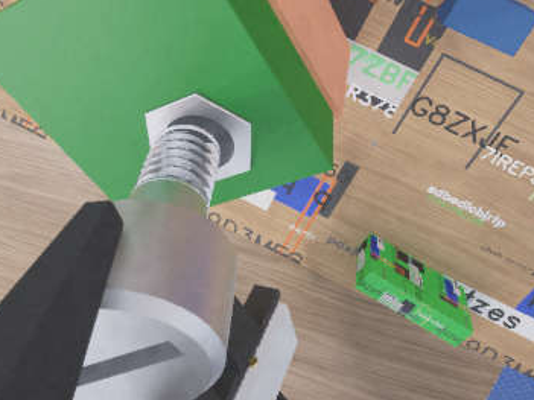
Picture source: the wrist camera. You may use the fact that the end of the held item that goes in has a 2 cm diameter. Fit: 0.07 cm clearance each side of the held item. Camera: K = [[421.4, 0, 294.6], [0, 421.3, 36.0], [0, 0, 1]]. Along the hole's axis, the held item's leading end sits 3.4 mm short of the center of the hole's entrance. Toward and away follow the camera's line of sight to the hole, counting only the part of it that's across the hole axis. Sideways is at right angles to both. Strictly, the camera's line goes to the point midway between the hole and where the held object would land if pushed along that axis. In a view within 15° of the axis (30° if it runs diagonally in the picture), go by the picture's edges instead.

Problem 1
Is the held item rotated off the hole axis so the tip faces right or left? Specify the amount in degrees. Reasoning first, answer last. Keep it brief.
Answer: Tip at (188, 149)
50 mm back along its center line: (125, 336)
If it were straight, that would be at (105, 338)
The difference has a component of 18.0 px right
At about 5.42 px/mm, that's 18.0 / 5.42 = 3.3 mm
Its rear end leans asin(3.3 / 50) = 4° that way, so its tip points left
=> left, 4°

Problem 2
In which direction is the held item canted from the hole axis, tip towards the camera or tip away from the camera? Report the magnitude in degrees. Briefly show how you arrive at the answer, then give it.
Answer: If it were straight, the held item would be seen about 47° from end-on
It's seen about 44° from end-on
Its rear end leans 47 - 44 = 3° towards the camera, so its tip points away from the camera
=> away, 3°
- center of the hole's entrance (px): (199, 143)
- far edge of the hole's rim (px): (189, 166)
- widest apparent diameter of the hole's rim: 72 px
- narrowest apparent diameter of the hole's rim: 52 px
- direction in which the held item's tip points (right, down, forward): [0.01, -0.46, 0.89]
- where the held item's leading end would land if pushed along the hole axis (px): (191, 141)
